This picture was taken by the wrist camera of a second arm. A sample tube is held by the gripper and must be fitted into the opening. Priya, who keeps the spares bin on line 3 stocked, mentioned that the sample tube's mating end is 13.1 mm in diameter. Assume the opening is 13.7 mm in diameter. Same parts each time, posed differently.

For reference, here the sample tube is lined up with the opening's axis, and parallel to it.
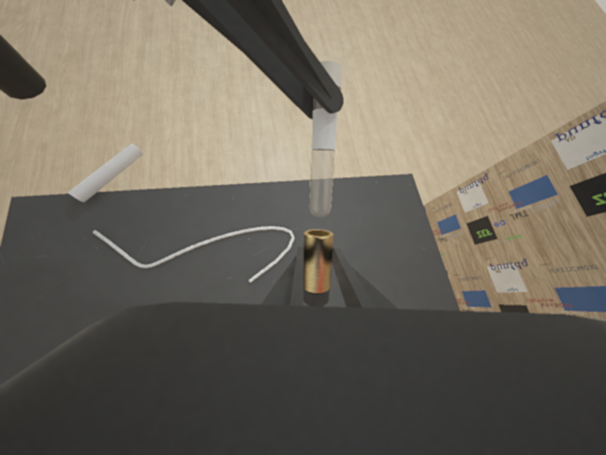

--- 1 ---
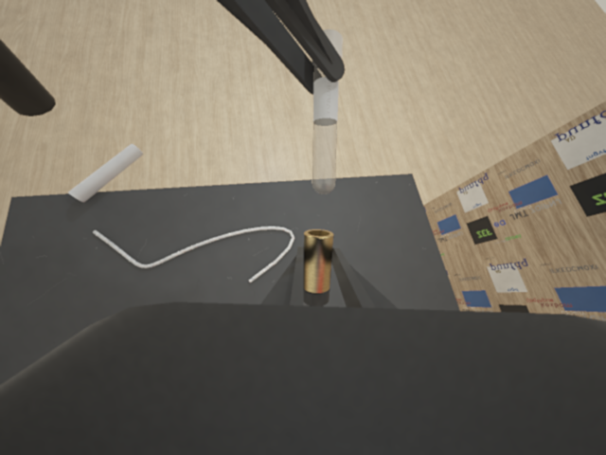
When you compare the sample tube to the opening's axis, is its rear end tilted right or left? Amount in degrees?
Left, 2°

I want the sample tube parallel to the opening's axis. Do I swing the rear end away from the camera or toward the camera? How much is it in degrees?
Toward, 6°
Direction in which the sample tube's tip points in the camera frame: [-0.01, 0.99, 0.15]

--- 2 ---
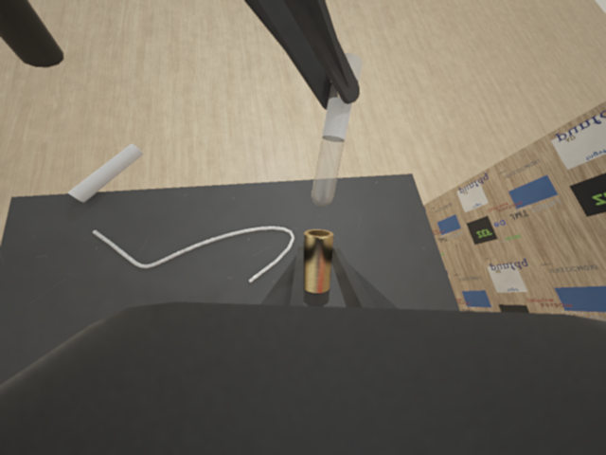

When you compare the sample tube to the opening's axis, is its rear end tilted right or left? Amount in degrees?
Right, 8°

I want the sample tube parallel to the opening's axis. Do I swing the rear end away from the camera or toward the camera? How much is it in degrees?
Toward, 5°
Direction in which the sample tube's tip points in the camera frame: [-0.18, 0.97, 0.17]

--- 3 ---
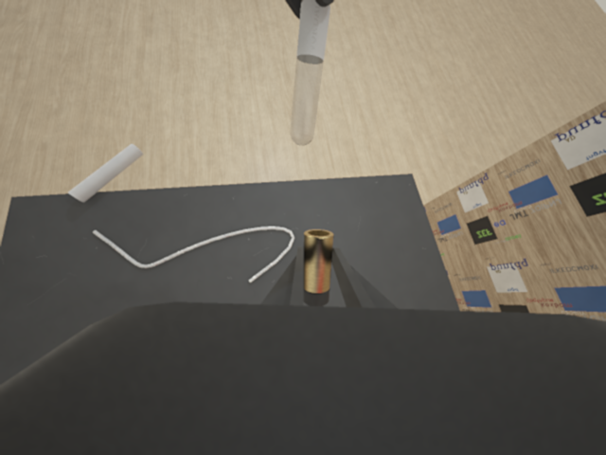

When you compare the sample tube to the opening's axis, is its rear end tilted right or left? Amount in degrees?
Right, 5°

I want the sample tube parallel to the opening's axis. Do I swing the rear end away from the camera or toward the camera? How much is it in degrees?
Away, 8°
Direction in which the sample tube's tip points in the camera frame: [-0.12, 0.92, 0.38]

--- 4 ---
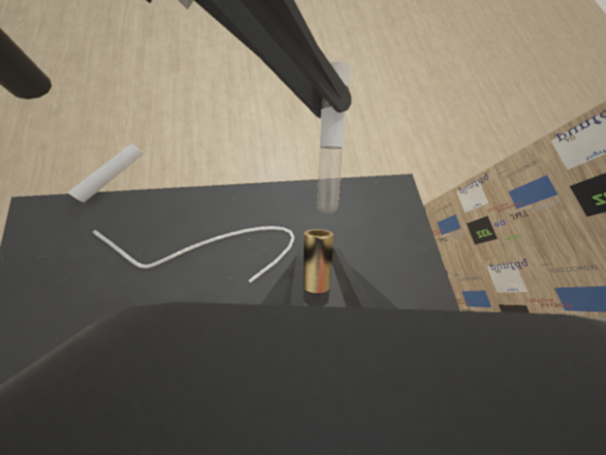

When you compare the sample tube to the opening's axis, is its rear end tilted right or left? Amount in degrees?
0°

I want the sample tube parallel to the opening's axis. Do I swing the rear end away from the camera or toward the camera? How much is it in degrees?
Toward, 1°
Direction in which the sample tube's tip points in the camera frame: [-0.04, 0.97, 0.23]

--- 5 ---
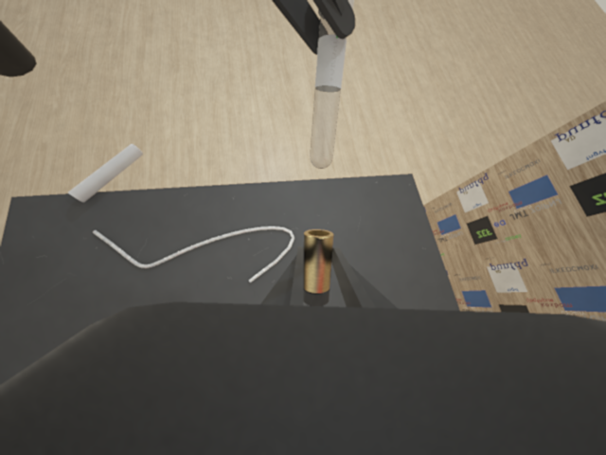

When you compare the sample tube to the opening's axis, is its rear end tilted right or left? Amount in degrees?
Right, 3°

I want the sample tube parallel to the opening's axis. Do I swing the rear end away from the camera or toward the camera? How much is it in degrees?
Away, 6°
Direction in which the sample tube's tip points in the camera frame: [-0.07, 0.93, 0.35]

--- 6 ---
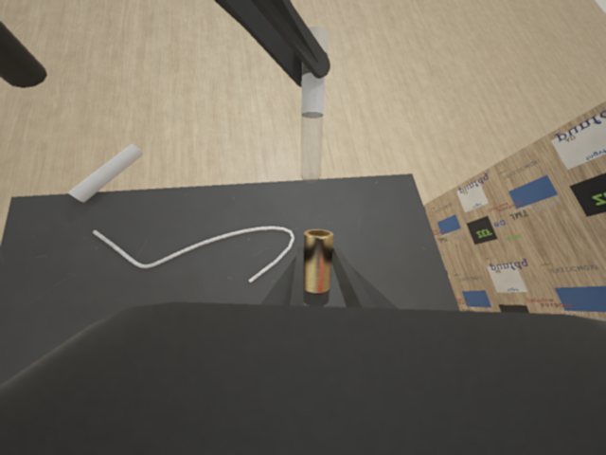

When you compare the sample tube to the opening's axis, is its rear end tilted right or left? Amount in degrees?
Left, 1°

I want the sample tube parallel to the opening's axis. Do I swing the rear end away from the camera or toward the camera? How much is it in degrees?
Toward, 2°
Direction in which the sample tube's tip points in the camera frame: [-0.02, 0.98, 0.21]

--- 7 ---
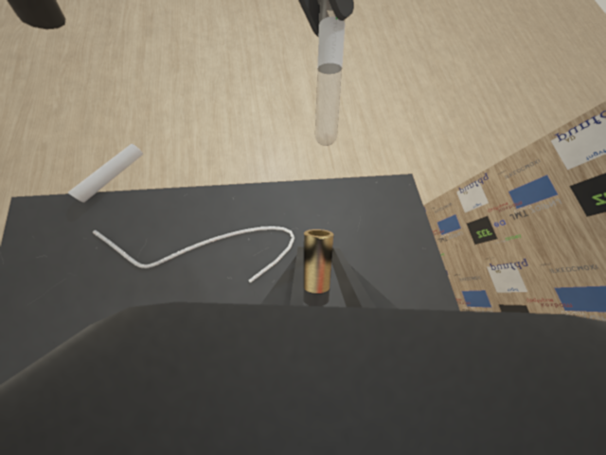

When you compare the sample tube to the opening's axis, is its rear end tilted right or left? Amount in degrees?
0°

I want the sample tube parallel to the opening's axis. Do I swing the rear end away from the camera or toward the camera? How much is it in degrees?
0°
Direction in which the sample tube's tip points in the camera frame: [-0.03, 0.97, 0.25]
